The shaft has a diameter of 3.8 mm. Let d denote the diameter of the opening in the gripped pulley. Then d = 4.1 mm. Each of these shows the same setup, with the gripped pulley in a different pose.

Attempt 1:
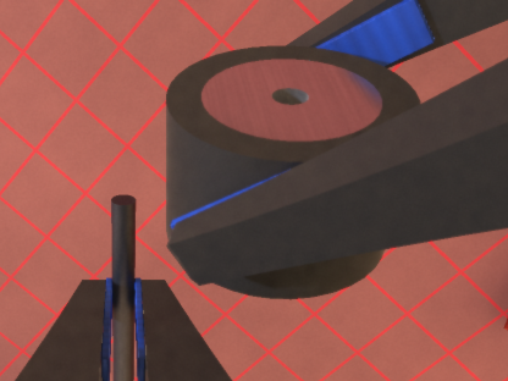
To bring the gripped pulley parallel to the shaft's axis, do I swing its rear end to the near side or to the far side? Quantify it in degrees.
far side, 9°
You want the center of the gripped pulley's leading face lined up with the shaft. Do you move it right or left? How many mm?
left, 21 mm
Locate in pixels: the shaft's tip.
[123, 199]

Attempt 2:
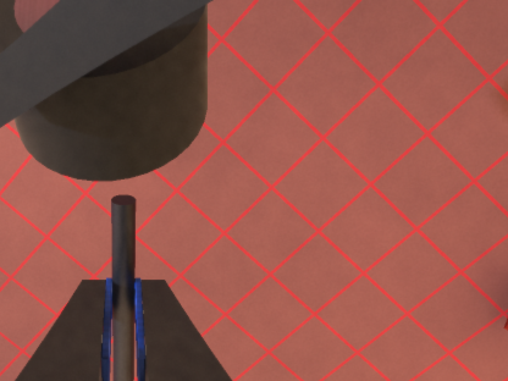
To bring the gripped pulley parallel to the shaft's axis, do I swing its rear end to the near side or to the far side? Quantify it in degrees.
far side, 26°
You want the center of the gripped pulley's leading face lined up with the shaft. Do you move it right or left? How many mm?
right, 2 mm
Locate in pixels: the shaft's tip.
[123, 199]

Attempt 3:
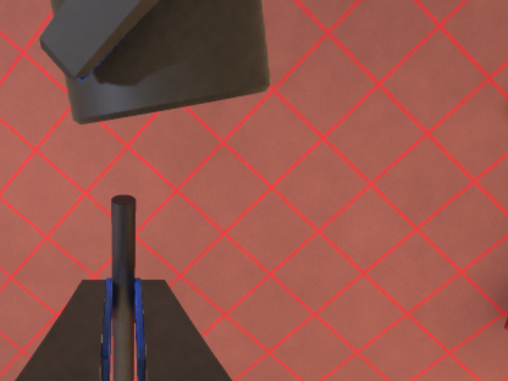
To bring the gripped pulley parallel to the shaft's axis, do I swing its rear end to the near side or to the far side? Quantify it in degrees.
near side, 18°
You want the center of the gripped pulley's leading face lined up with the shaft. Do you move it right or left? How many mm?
left, 7 mm
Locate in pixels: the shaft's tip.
[123, 199]

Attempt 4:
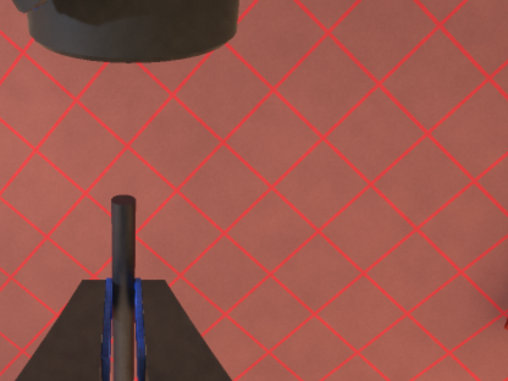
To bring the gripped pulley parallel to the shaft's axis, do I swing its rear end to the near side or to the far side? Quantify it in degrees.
far side, 2°
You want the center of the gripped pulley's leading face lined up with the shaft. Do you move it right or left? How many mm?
left, 1 mm
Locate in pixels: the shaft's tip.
[123, 199]

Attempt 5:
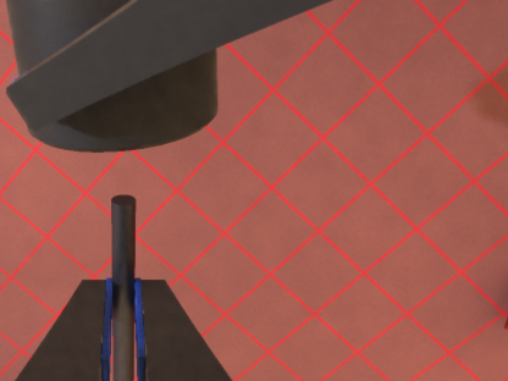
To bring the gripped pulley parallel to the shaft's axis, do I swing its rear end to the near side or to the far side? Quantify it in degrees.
near side, 2°
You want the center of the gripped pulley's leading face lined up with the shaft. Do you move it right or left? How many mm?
0 mm
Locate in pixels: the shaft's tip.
[123, 199]

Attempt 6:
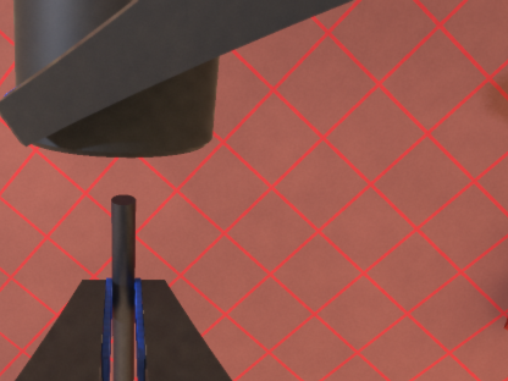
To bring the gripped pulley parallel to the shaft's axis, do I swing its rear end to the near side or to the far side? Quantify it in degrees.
near side, 10°
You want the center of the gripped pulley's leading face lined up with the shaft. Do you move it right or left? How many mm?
right, 1 mm
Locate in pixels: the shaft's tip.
[123, 199]

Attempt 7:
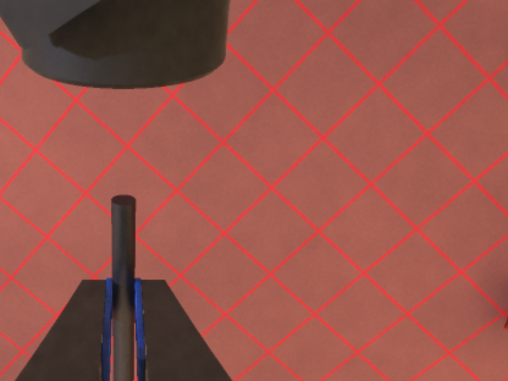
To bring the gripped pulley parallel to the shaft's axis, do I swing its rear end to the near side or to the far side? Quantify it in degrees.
0°
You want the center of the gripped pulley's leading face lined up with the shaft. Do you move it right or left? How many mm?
0 mm
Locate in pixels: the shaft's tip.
[123, 199]

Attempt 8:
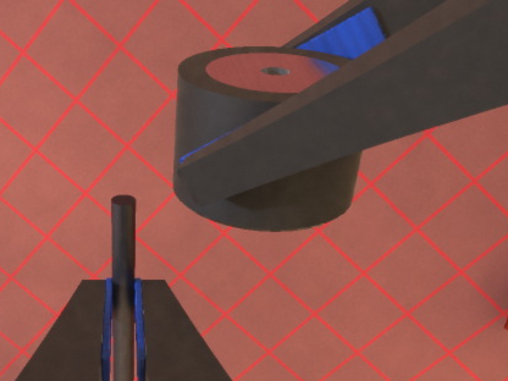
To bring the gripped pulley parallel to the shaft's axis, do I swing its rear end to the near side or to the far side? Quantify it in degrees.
0°
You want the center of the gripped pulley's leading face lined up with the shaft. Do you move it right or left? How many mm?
left, 21 mm
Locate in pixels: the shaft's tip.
[123, 199]
